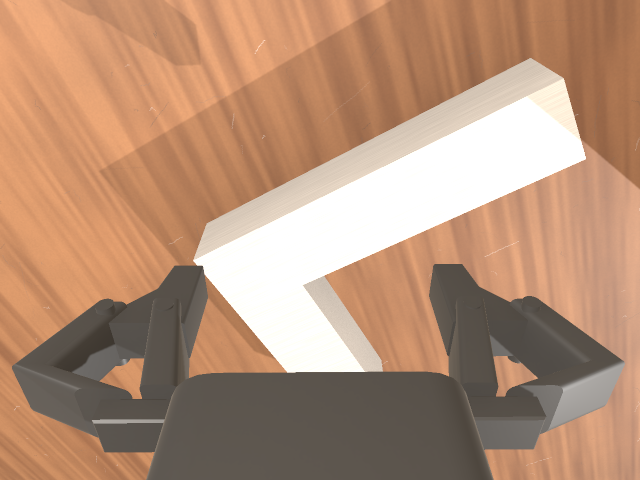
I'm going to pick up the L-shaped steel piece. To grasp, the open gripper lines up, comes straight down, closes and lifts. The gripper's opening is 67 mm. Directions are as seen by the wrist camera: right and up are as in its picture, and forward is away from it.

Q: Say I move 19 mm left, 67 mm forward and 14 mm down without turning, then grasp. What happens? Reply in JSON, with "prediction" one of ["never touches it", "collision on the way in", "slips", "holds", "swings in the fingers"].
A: {"prediction": "swings in the fingers"}

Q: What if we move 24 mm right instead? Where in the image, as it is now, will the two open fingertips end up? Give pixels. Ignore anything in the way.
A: (286, 282) and (511, 281)

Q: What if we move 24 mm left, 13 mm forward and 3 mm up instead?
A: (140, 270) and (347, 269)

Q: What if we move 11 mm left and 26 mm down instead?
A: (169, 368) and (394, 367)

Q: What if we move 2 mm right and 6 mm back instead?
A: (208, 284) and (443, 282)

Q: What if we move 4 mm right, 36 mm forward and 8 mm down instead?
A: (239, 294) and (419, 293)

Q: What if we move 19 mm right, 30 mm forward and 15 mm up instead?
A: (277, 234) and (464, 233)

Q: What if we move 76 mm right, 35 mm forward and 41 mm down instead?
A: (435, 384) and (616, 383)
